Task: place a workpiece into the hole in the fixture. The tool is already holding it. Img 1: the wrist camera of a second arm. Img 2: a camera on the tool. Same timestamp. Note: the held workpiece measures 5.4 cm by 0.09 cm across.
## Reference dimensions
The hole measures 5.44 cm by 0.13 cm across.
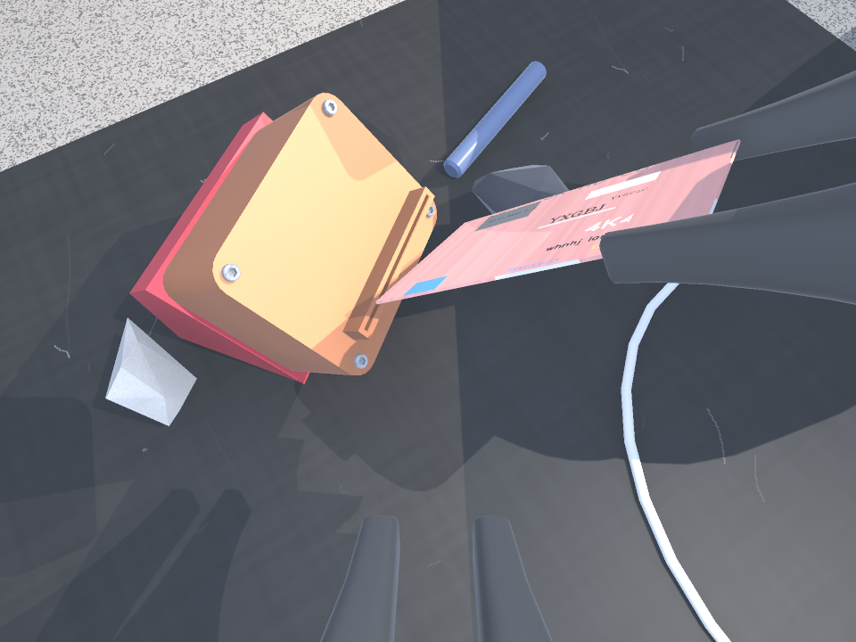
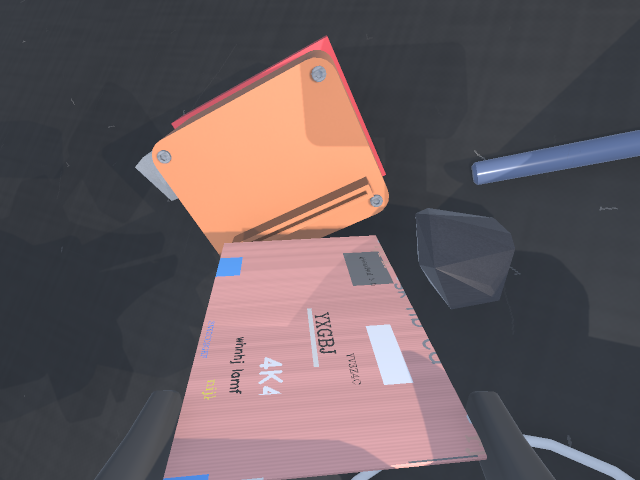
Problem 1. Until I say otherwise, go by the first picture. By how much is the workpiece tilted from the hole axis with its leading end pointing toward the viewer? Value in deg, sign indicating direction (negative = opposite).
4
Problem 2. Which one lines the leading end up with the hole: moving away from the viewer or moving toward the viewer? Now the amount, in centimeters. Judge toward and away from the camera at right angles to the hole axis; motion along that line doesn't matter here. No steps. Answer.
0.16 cm toward
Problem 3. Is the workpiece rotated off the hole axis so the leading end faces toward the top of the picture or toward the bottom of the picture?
down
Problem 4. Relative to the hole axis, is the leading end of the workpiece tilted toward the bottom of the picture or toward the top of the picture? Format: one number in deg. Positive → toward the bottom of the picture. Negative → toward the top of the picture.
4
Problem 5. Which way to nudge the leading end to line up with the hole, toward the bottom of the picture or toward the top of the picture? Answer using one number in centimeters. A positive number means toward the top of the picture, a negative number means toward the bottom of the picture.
0.15
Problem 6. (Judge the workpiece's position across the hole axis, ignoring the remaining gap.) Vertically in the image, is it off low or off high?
Low
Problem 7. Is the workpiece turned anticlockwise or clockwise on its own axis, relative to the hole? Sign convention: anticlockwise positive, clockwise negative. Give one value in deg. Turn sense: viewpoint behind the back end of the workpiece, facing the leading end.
-26
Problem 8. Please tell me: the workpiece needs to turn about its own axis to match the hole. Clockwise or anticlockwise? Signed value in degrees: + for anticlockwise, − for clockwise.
26
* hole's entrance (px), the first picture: x=399, y=258
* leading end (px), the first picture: x=425, y=259
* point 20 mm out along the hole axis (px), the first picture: x=443, y=251
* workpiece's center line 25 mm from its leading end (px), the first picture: x=489, y=242
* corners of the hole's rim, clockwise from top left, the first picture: x=426, y=196, x=428, y=199, x=369, y=328, x=366, y=326
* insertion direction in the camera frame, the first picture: [-0.70, 0.03, 0.71]
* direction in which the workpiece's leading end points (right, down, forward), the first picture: [-0.74, 0.11, 0.66]
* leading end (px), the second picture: x=301, y=240
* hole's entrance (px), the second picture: x=299, y=222
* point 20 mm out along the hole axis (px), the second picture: x=296, y=249
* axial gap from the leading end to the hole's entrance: 1.02 cm
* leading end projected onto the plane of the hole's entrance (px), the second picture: x=302, y=227
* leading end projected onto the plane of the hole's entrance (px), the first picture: x=403, y=262
